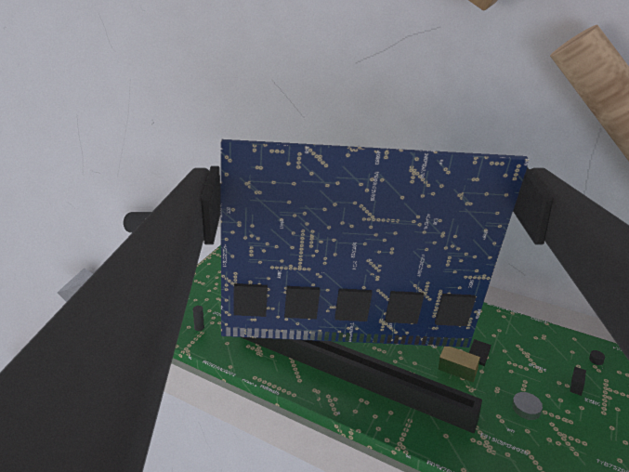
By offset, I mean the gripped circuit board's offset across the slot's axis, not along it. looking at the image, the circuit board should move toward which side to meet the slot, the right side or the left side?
the right side

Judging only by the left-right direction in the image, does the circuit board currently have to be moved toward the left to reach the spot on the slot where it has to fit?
No

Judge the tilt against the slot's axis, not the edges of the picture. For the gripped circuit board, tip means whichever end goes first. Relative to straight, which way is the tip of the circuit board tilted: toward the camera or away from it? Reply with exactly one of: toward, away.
away

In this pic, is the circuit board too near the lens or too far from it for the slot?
Too near

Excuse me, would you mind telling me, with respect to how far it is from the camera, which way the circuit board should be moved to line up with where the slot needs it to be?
Farther from the camera

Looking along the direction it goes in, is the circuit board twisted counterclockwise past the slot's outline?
Yes.

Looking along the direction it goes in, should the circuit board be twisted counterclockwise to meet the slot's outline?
No.

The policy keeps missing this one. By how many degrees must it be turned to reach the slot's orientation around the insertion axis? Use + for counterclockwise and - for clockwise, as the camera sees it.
-29°

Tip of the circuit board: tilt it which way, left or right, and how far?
4° to the right

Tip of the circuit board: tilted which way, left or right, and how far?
4° to the left

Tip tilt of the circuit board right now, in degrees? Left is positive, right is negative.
+4°
